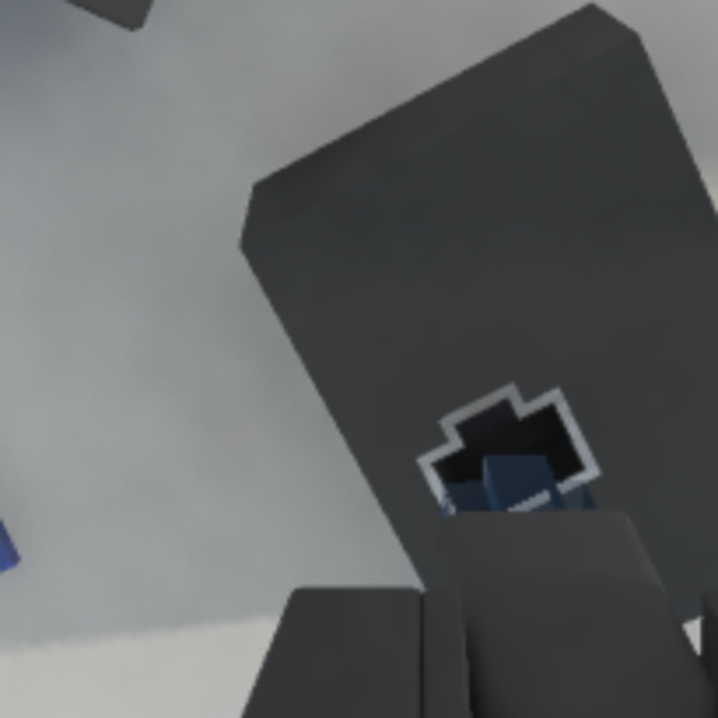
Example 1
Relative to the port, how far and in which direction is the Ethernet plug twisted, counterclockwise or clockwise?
It's twisted 27° clockwise.
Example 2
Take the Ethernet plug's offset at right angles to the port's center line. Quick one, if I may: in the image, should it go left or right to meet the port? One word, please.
right
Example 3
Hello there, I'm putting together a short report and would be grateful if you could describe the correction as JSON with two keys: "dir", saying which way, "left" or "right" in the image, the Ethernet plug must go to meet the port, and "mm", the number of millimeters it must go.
{"dir": "right", "mm": 0.9}
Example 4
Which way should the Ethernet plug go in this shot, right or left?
It should go right.
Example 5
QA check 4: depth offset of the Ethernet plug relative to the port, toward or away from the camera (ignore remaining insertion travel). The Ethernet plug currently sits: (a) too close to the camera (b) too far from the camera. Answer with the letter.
b
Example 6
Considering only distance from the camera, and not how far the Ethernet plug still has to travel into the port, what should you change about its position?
Move it closer to the camera
